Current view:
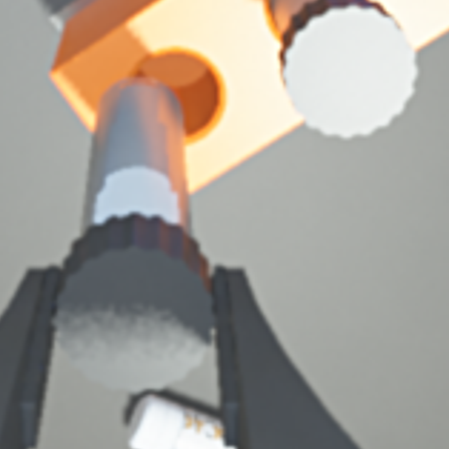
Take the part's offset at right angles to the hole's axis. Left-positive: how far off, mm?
7 mm
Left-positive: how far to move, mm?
-7 mm
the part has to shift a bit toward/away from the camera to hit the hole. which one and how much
toward, 1 mm
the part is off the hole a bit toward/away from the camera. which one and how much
away, 1 mm
